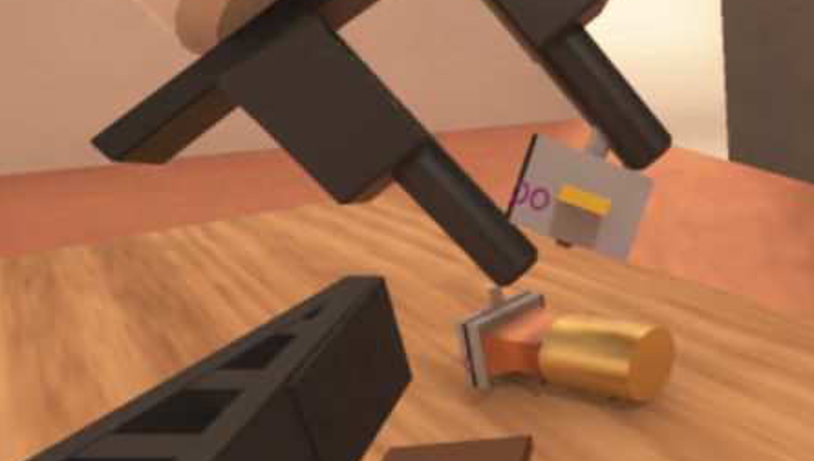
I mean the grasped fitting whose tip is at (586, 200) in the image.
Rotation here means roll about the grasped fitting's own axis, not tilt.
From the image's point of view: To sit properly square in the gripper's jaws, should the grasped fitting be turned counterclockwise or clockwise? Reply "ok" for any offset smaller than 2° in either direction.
clockwise
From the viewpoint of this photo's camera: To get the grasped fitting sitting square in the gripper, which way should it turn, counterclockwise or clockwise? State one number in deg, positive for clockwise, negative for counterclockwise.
30
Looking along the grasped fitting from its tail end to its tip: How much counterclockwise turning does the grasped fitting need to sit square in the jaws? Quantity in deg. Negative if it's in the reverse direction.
30
